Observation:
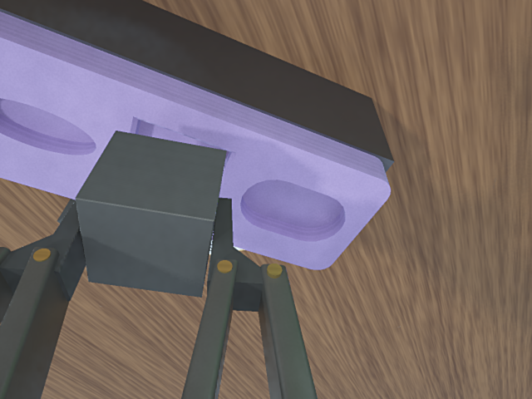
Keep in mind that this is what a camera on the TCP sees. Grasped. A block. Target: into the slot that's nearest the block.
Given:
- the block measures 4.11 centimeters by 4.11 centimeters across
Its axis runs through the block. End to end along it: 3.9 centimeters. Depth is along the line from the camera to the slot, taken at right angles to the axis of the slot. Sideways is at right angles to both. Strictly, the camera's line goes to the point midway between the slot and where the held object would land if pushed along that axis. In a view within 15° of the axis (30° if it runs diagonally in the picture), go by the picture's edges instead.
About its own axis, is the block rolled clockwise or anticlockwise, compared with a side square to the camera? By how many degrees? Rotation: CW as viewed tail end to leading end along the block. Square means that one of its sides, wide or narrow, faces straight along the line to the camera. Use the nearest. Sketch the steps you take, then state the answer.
Across its leading end, its midline runs from [118, 173] to [220, 190]
Square to the camera, that would run from [119, 165] to [218, 197]
So it's rolled about 11° anticlockwise
So: 11 degrees anticlockwise

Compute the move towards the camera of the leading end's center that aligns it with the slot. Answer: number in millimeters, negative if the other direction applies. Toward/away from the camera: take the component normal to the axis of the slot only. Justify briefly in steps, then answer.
Leading end at [170, 182], slot at [174, 173]
Gap along the axis ≈ 26.8 mm
Pushed straight in, it lands at [182, 145]
Its miss has a component of 29.7 px nearer to the camera
Scale that way ≈ 1.65 px/mm
Offset = 29.7 / 1.65 = 18.0 mm
So: -18.0

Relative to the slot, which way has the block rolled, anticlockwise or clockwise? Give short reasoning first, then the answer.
Across its leading end, its midline runs from [118, 173] to [220, 190]
Matched to the slot, that would run from [119, 165] to [218, 197]
So it's rolled about 11° anticlockwise
So: Anticlockwise

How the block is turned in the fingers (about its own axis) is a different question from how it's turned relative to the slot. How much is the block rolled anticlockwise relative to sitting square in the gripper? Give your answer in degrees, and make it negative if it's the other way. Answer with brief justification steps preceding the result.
Across its leading end, its midline runs from [118, 173] to [220, 190]
Square in the fingers, that would run from [119, 177] to [220, 187]
So it's rolled about 6° clockwise
So: -6

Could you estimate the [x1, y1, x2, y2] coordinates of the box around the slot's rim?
[121, 121, 231, 216]

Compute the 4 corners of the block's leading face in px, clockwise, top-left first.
[116, 129], [226, 150], [214, 225], [120, 210]

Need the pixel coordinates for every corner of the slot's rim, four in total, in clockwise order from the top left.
[137, 121], [231, 154], [204, 216], [121, 190]

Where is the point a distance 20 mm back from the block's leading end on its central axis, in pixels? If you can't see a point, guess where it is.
[158, 215]

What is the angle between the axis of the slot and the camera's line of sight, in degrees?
41

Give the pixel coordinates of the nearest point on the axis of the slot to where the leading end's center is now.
[161, 211]

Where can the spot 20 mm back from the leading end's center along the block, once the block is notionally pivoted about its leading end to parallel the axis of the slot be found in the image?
[158, 216]
